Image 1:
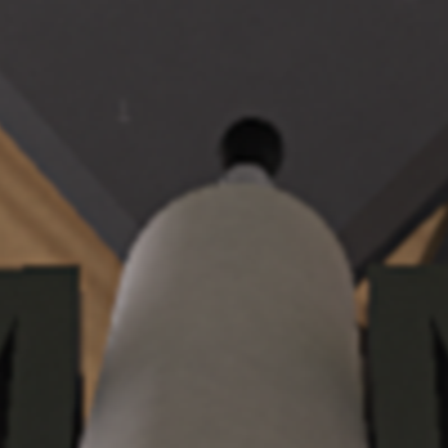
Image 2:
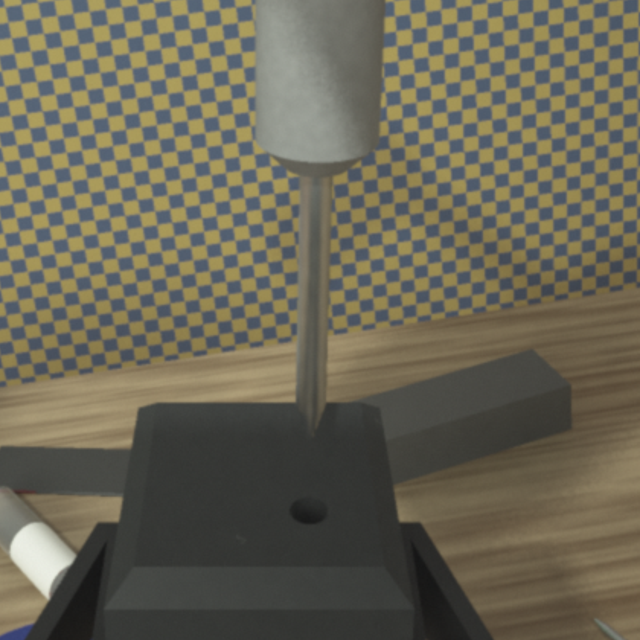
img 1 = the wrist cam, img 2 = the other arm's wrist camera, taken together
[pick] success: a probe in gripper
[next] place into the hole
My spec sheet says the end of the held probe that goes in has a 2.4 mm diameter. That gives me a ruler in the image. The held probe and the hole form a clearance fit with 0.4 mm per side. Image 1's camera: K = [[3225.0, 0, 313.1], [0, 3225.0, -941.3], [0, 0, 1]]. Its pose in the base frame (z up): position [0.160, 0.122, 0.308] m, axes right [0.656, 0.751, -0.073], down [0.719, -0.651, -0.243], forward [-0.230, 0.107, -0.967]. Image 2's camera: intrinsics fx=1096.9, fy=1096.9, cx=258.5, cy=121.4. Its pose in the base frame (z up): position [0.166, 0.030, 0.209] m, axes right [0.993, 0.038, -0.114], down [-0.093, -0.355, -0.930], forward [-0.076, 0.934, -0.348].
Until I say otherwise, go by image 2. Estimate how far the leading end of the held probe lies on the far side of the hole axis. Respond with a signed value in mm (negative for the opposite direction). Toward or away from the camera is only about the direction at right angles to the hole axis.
0.0
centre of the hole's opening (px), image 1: (251, 151)
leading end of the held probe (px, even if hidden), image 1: (247, 178)
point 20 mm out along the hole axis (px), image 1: (241, 237)
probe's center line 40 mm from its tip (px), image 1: (229, 402)
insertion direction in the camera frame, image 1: [0.00, 0.16, 0.99]
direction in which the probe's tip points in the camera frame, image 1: [-0.01, 0.16, 0.99]
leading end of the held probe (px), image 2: (309, 439)
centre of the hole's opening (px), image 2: (309, 510)
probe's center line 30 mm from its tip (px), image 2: (318, 80)
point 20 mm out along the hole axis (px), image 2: (313, 295)
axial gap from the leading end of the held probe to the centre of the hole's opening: 7.0 mm
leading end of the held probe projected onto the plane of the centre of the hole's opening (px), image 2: (308, 511)
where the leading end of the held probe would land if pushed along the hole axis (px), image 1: (250, 151)
